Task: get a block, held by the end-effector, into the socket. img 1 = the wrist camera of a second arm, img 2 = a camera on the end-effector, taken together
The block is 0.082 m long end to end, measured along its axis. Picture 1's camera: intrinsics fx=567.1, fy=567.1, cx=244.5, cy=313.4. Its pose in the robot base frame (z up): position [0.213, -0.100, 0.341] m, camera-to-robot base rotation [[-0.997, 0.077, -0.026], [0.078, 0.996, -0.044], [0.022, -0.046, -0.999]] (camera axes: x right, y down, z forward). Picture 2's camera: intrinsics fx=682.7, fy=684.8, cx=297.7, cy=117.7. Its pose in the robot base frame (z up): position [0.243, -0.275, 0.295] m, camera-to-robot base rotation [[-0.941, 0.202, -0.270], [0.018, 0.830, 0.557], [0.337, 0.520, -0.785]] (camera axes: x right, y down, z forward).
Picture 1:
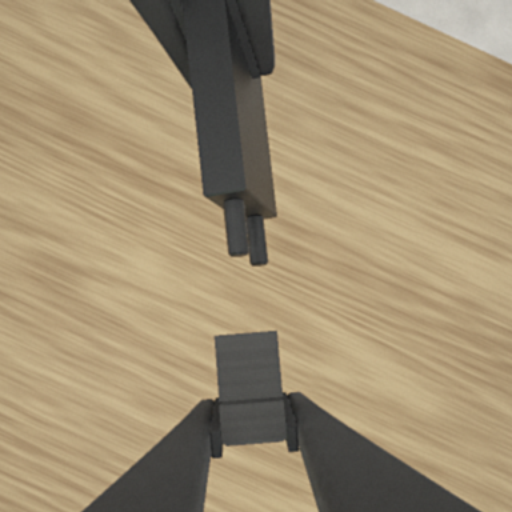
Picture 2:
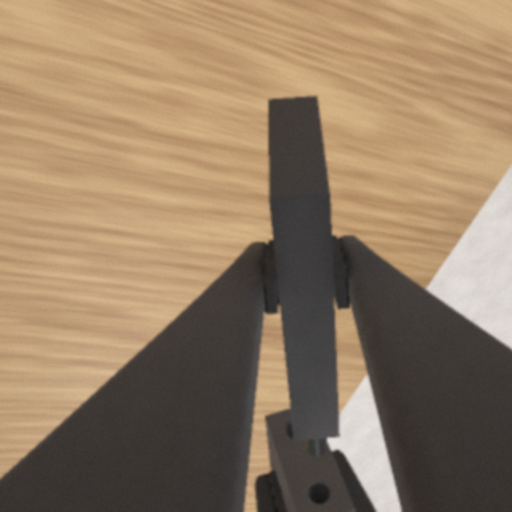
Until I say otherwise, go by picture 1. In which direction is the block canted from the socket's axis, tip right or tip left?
right
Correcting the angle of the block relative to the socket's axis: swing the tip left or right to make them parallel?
left
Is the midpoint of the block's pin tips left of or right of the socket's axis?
right
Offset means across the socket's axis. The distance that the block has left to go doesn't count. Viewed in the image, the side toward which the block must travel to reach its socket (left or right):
Left
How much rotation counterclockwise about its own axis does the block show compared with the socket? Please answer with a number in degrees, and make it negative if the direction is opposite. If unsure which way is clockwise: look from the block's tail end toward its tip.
-15.8
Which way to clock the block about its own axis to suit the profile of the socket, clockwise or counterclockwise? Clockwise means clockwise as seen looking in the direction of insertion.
counterclockwise
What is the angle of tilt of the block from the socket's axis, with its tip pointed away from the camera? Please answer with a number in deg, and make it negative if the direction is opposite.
+3.5
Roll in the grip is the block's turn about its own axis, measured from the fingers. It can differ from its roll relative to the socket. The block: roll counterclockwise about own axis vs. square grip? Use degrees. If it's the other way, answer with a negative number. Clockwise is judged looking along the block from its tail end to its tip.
0.0
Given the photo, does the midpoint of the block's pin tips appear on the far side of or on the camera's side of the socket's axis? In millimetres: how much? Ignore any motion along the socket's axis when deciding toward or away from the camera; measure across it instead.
1.1 mm to the camera's side
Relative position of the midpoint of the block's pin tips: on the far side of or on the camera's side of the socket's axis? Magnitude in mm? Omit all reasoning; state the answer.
1.1 mm to the camera's side
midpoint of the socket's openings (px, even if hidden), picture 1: [246, 339]
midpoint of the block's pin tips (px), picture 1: [249, 261]
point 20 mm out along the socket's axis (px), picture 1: [239, 260]
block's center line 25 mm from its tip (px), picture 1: [239, 163]
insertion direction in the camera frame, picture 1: [0.08, 0.99, -0.13]
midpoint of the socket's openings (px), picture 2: [306, 459]
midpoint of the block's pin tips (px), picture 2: [314, 411]
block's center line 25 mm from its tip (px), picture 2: [310, 345]
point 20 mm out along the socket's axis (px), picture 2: [303, 408]
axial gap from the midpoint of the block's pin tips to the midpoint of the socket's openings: 19.3 mm
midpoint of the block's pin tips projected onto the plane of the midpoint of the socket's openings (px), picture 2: [317, 459]
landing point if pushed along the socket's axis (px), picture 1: [256, 337]
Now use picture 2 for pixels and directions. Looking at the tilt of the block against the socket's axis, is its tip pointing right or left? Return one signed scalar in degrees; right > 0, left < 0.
+0.7
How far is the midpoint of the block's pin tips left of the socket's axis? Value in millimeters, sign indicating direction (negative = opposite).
-2.7
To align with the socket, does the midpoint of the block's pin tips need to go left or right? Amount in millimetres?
2.7 mm left
